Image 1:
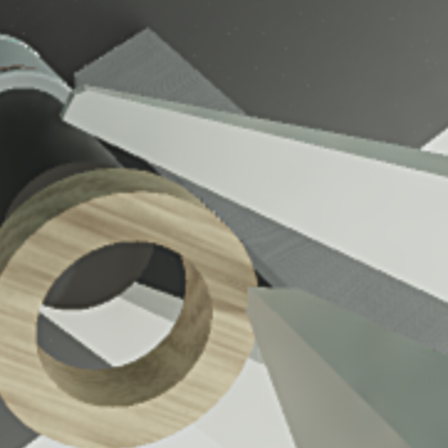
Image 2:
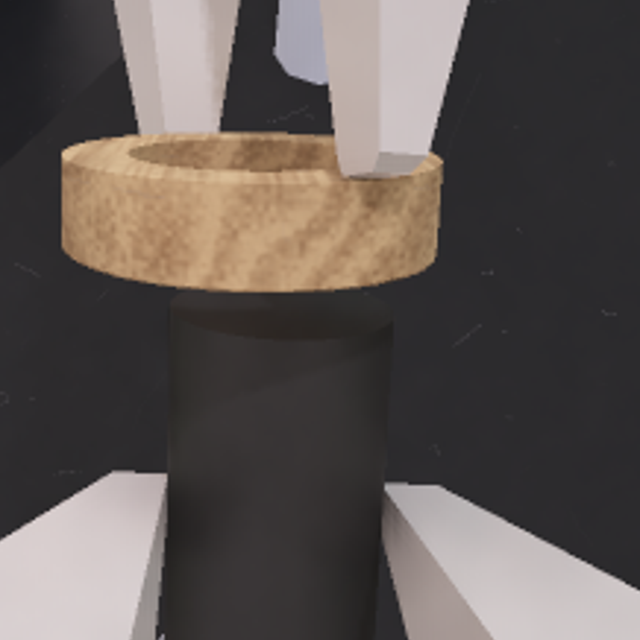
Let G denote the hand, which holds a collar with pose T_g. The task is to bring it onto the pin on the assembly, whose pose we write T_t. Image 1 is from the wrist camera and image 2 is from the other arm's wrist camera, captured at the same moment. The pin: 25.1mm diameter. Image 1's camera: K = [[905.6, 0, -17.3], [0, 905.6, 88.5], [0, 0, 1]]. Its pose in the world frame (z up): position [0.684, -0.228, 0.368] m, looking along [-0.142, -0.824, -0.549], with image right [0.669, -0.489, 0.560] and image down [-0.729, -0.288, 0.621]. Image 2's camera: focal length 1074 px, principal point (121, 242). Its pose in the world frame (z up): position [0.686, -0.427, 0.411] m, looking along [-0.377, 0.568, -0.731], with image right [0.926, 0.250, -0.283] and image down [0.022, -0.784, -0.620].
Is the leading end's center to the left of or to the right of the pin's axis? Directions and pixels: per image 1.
Right

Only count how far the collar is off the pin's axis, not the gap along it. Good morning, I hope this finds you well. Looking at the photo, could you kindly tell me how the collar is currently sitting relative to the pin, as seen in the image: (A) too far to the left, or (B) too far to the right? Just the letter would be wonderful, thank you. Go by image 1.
B

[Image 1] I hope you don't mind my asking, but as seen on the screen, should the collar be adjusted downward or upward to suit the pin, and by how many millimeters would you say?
Upward, 6 mm
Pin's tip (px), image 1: (79, 237)
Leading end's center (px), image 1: (104, 293)
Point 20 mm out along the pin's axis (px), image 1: (117, 296)
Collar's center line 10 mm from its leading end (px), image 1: (125, 325)
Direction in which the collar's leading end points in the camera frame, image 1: [-0.15, -0.24, 0.96]
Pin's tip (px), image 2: (280, 307)
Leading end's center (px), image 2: (245, 245)
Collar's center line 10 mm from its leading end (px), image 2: (248, 154)
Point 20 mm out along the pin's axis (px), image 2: (286, 131)
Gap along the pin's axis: 8 mm
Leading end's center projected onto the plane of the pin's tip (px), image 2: (243, 316)
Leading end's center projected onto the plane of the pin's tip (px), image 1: (90, 269)

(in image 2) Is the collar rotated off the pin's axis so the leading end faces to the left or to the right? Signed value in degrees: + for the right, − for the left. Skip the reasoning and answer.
0
